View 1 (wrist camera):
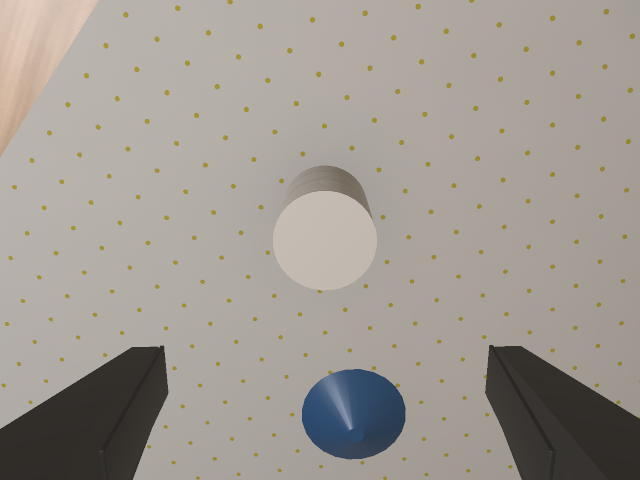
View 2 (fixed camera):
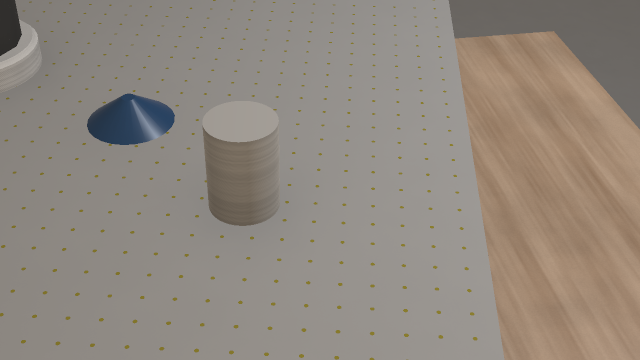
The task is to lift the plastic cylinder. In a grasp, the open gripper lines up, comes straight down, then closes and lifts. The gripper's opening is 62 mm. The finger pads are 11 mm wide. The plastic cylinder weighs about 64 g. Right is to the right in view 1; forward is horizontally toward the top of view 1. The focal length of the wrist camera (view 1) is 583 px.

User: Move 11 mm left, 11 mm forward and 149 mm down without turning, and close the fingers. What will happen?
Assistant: It slips out as the fingers close.
